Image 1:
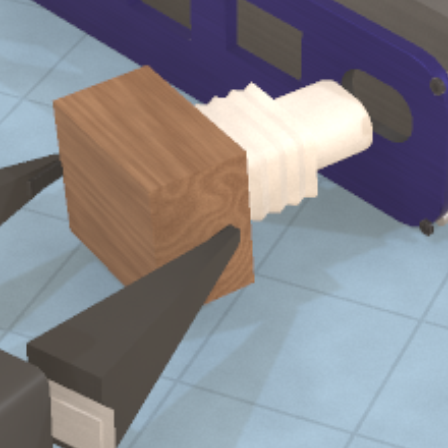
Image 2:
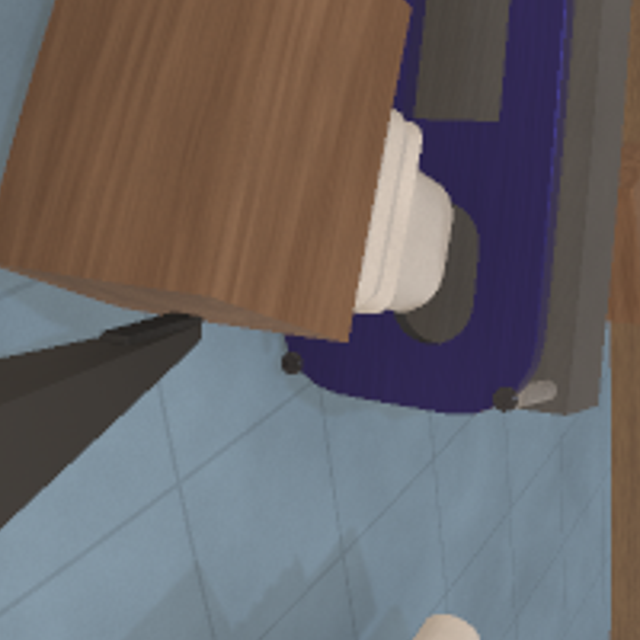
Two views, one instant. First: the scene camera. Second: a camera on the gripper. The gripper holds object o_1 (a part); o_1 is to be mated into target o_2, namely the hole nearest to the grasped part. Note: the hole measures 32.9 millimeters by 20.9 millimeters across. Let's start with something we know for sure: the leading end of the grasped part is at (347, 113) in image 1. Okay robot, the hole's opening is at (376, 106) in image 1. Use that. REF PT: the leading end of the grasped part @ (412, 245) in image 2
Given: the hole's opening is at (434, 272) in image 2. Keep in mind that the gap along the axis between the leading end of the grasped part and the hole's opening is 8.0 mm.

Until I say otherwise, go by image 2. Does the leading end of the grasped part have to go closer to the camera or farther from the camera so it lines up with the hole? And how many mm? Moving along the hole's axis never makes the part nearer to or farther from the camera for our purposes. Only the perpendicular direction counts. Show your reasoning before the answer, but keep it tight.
Image 2: tip at (412, 245), hole at (434, 272)
Image 1: tip at (347, 113), hole at (376, 106)
Let g be the gap along the axis, d the offset away from image 2's camera, and s the offset downward in image 2
s ≈ -5.5 mm
In image 2 it looks 5.2 mm out along the axis: 0.44 g + 0.9 d + 0.02 s = 5.2
In image 1 it looks 9.6 mm out along the axis: 0.78 g + 0.44 d - 0.44 s = 9.6
Solving: g = 8.1 mm, d = 1.9 mm
So: closer, 1.9 mm
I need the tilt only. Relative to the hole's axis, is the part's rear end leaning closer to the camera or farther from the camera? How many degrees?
farther, 3°
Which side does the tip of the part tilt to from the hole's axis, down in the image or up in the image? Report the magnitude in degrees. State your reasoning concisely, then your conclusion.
Tip at (412, 245)
50 mm back along its center line: (281, 176)
If it were straight, that would be at (284, 229)
The difference has a component of 52.2 px up in the image
At about 5.52 px/mm, that's 52.2 / 5.52 = 9.5 mm
Its rear end leans asin(9.5 / 50) = 11° that way, so its tip points down in the image
So: down, 11°
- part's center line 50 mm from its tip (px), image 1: (219, 166)
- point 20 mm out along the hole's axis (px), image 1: (334, 129)
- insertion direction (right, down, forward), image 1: [0.67, -0.45, 0.59]
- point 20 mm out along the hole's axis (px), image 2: (392, 269)
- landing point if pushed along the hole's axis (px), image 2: (428, 247)
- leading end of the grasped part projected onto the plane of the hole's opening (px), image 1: (364, 104)
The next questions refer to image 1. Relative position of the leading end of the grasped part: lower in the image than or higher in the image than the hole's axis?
higher
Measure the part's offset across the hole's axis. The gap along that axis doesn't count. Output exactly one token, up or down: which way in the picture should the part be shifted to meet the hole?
down
